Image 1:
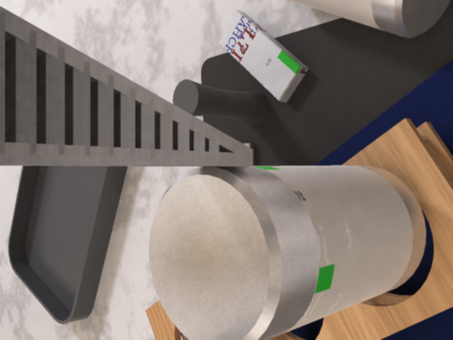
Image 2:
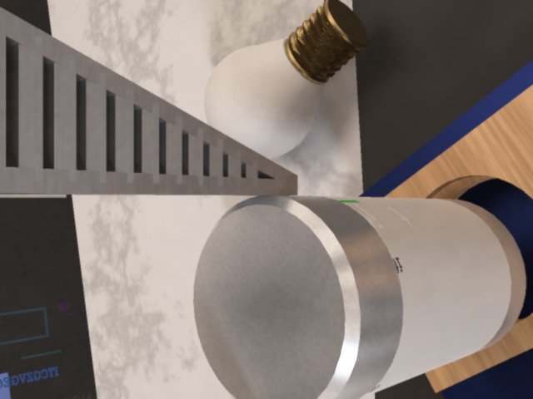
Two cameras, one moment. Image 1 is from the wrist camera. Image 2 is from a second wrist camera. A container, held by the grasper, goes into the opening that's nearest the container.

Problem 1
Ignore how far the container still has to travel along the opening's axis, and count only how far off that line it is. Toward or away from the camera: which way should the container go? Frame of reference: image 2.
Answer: Toward the camera

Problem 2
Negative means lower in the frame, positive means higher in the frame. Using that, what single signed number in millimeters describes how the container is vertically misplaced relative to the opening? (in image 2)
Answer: -6 mm
